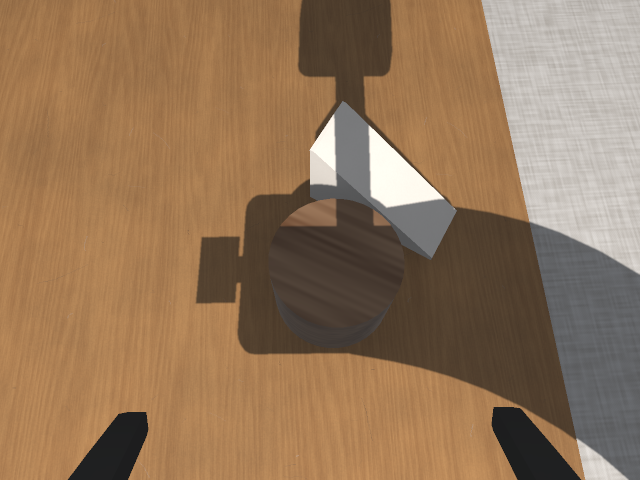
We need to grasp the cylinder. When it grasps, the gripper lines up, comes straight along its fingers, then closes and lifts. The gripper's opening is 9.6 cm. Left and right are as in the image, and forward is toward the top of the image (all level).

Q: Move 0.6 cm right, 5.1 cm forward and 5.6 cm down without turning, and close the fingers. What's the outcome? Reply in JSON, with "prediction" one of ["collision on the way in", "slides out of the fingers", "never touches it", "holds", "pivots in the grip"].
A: {"prediction": "slides out of the fingers"}

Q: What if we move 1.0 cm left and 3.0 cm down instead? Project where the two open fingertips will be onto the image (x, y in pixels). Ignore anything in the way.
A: (142, 424) and (432, 420)

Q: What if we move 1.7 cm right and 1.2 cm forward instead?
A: (212, 376) and (545, 372)

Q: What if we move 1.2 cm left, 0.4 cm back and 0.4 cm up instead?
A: (98, 434) and (455, 429)

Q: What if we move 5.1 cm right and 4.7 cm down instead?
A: (327, 426) and (590, 423)
